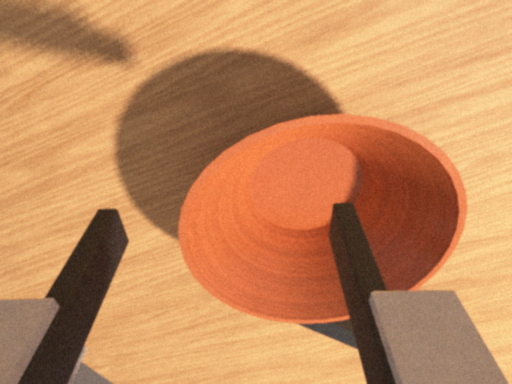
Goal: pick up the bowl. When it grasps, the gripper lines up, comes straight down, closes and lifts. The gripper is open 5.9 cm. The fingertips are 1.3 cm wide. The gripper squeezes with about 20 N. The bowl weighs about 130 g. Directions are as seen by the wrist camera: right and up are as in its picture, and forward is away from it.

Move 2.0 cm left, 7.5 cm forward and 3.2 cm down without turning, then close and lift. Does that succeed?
No
